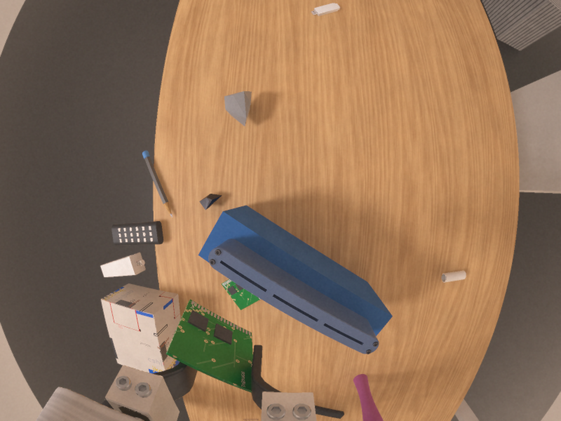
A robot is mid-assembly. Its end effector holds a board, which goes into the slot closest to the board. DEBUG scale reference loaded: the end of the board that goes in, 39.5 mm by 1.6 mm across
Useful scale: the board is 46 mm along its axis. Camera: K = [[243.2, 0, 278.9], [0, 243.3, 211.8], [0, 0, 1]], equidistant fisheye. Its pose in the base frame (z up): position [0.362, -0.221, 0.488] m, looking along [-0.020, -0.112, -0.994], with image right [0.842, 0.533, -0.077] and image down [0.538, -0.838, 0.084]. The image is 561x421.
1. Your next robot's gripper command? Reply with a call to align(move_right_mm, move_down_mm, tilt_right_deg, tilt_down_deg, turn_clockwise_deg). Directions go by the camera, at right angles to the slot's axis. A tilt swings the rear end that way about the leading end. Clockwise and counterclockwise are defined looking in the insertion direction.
align(1.9, -6.8, -12, -3, -2)
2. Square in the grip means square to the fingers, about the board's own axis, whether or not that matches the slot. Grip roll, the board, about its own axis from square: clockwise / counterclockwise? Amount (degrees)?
31 degrees clockwise
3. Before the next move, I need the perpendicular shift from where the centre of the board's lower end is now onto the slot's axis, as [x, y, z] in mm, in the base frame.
[-2.0, 6.8, 0.0]
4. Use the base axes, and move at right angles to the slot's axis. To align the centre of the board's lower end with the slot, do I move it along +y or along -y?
+y
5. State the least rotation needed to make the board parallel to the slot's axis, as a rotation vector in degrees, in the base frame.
[4, -11, 0]
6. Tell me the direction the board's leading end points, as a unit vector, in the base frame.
[-0.20, -0.07, -0.98]
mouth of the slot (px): (243, 276)
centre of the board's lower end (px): (220, 317)
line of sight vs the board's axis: 33 degrees
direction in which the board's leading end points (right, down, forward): [-0.13, -0.13, 0.98]
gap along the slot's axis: 51.0 mm
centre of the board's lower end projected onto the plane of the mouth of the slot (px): (241, 284)
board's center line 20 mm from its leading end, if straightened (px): (208, 336)
